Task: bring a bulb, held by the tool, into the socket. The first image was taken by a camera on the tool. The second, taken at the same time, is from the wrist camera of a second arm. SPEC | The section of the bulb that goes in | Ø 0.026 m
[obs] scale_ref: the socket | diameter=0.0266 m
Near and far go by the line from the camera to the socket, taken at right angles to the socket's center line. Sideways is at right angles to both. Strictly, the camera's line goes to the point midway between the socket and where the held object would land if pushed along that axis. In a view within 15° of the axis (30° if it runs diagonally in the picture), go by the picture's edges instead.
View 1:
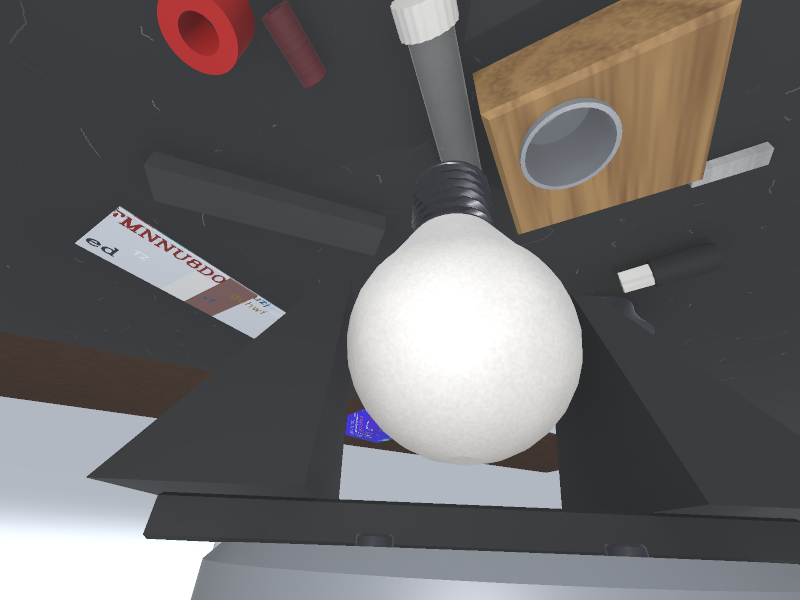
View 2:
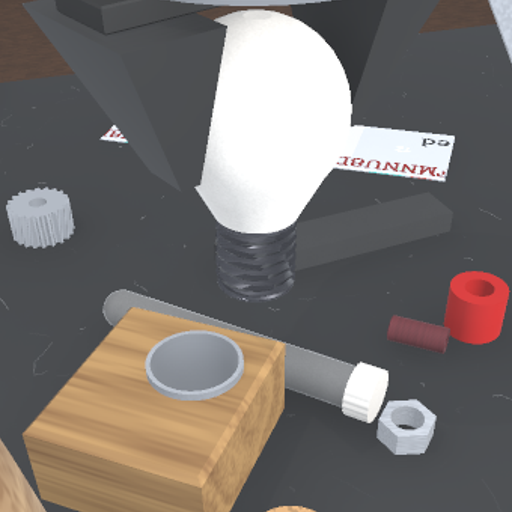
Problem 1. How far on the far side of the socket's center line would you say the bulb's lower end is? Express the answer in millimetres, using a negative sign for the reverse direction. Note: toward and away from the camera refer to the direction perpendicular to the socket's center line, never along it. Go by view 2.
32.3

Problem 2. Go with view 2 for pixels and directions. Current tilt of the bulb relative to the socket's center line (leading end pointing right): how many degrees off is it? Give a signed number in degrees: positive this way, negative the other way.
-1

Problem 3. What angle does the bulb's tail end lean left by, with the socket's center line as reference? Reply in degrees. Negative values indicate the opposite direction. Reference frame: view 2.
-1

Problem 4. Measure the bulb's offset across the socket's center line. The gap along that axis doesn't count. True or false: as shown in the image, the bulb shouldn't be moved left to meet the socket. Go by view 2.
False

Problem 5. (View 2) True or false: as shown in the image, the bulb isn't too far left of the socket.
True
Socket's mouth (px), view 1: (569, 150)
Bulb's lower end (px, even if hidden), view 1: (450, 192)
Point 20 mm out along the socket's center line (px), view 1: (586, 191)
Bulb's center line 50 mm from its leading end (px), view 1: (457, 316)
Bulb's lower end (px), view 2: (255, 281)
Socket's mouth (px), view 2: (194, 361)
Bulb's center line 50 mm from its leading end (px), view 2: (256, 138)
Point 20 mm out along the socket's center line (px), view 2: (189, 307)
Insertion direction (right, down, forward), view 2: [0.01, 0.77, 0.64]
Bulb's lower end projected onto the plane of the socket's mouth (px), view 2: (255, 294)
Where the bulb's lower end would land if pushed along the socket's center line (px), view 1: (449, 183)

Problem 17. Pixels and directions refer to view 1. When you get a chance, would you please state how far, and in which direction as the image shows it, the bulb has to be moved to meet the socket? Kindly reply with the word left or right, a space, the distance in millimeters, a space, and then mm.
right 38.0 mm
